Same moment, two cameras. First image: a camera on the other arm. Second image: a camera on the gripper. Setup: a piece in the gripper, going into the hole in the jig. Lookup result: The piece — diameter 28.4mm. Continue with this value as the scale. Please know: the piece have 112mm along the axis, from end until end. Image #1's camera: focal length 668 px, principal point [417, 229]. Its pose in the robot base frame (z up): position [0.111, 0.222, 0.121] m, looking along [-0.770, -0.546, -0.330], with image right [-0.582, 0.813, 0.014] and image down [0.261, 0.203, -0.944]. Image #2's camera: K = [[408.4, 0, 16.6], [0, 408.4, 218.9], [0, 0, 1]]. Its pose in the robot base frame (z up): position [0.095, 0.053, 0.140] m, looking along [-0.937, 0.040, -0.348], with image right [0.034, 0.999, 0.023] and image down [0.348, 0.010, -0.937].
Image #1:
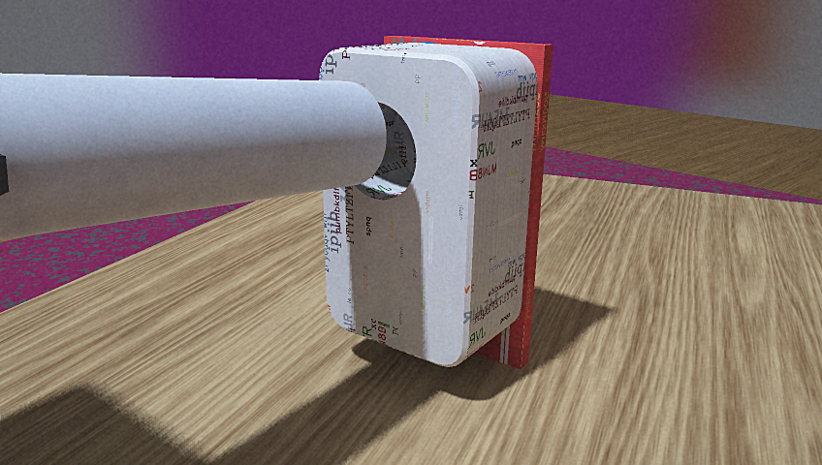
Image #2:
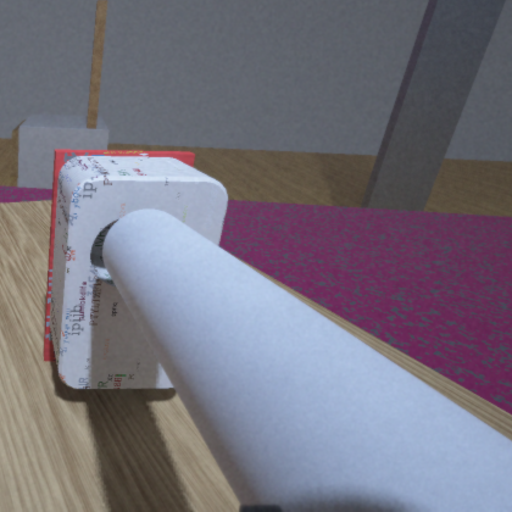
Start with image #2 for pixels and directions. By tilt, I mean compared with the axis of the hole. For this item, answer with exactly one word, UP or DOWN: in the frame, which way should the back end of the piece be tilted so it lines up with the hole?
DOWN

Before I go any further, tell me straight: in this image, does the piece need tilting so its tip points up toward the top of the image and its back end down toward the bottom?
Yes

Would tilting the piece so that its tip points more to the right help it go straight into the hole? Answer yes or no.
no

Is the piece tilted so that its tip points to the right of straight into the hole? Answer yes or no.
yes

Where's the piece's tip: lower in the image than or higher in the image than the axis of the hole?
Higher

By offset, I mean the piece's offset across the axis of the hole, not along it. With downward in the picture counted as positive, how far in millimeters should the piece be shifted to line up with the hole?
+7.2 mm
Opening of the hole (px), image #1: [375, 151]
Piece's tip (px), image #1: [346, 134]
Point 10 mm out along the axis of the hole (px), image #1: [353, 157]
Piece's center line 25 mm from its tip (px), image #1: [276, 138]
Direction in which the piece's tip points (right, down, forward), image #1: [0.61, -0.16, 0.78]
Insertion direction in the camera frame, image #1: [0.58, -0.26, 0.77]
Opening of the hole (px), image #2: [129, 253]
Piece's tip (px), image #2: [145, 250]
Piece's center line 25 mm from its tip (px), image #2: [173, 280]
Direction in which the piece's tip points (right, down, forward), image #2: [0.00, -0.25, 0.97]
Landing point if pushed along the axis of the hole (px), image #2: [133, 235]
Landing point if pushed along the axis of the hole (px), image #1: [376, 127]
